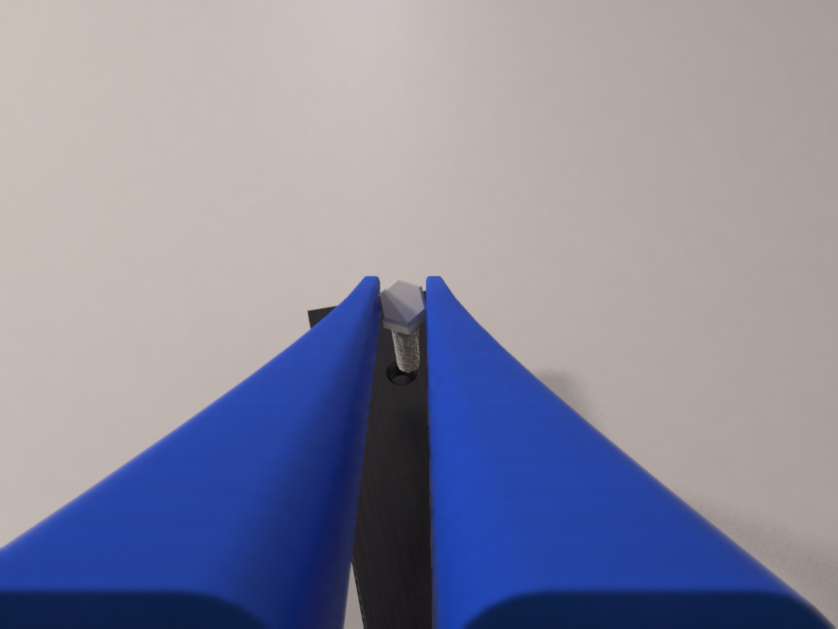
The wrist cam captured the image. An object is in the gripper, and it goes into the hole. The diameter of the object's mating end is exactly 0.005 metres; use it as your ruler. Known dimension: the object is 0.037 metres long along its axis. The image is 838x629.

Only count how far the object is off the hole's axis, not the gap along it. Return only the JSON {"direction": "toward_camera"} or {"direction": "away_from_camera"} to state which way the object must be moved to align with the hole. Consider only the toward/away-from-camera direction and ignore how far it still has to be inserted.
{"direction": "away_from_camera"}
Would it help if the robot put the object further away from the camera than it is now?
Yes
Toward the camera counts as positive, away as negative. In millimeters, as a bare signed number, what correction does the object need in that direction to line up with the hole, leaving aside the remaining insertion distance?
-4.6
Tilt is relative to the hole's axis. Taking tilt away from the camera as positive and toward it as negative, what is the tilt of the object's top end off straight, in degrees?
-21°
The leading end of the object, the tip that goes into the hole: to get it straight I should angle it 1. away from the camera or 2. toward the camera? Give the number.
2
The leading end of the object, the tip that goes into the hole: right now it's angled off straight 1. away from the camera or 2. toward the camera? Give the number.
1
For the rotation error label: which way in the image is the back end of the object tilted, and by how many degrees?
Left, 2°
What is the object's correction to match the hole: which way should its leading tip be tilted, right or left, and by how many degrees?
Left, 2 degrees
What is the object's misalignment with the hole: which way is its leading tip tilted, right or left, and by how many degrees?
Right, 2 degrees
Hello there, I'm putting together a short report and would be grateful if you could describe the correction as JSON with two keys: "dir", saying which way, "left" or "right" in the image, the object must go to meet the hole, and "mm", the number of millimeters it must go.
{"dir": "left", "mm": 1.5}
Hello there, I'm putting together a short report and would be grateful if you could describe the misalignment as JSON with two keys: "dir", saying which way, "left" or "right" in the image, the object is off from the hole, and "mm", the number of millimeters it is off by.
{"dir": "right", "mm": 1.5}
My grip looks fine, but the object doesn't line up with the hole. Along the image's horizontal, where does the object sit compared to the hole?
To the right of it.
